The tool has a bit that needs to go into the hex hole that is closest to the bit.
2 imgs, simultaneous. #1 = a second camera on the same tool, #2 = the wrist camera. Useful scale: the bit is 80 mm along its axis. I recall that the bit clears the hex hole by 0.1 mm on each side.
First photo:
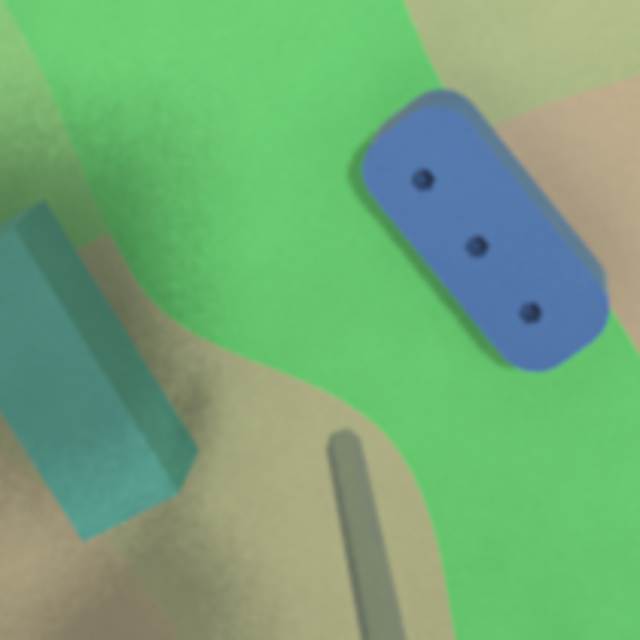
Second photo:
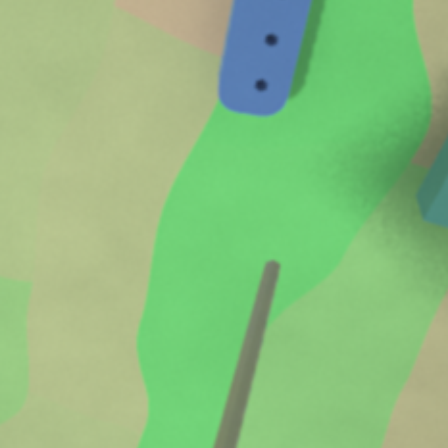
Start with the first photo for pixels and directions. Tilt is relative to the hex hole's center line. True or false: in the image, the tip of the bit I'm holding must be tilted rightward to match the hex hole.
True
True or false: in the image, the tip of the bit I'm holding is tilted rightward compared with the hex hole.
False
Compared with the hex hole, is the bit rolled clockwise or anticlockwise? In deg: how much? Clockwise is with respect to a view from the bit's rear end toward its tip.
Unclear from this view: probably between 15 deg clockwise and 18 deg anticlockwise. I'd look again from closer, or from another side.
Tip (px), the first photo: (343, 442)
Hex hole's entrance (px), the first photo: (422, 180)
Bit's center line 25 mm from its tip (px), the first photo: (380, 622)
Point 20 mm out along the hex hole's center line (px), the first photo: (406, 234)
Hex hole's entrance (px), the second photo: (261, 85)
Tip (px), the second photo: (272, 266)
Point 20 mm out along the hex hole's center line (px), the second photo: (264, 127)
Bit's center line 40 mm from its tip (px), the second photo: (239, 393)
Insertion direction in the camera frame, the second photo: [0.03, -0.57, 0.82]
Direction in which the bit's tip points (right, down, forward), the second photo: [0.19, -0.39, 0.90]
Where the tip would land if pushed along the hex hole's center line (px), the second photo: (261, 85)
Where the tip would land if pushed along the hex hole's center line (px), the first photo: (422, 179)
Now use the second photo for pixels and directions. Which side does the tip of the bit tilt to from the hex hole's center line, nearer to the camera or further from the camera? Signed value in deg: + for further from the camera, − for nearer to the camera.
+12
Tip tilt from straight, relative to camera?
12° away from the camera.
